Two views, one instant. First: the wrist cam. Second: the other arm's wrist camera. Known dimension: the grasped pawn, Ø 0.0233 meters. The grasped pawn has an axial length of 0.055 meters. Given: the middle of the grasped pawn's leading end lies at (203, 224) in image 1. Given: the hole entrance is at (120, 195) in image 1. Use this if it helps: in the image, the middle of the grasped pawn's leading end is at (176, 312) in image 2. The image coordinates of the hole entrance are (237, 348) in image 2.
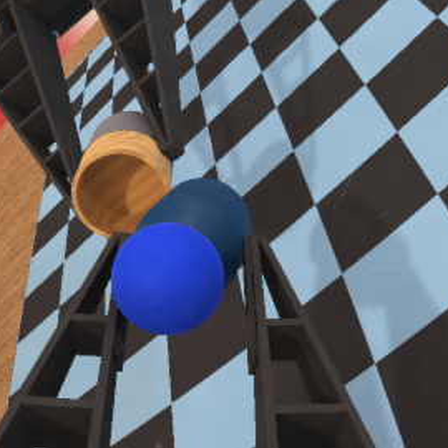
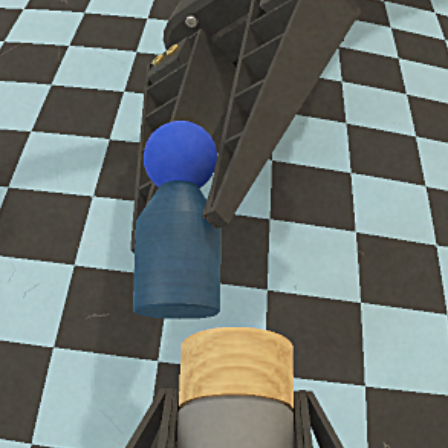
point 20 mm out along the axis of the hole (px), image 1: (112, 228)
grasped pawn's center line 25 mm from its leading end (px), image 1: (185, 251)
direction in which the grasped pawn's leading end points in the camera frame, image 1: [0.21, -0.12, 0.97]
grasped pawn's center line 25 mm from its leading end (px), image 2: (178, 222)
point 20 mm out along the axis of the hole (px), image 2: (238, 273)
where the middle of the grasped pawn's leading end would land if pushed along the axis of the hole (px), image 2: (173, 368)
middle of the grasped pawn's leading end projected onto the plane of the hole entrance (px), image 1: (203, 199)
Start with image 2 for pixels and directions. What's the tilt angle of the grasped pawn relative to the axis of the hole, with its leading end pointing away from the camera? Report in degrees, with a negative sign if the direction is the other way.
15
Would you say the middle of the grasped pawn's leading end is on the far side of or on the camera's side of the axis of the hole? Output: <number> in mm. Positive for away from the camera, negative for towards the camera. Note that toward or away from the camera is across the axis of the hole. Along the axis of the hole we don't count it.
15.3
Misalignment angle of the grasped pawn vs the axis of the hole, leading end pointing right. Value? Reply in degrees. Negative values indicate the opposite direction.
1
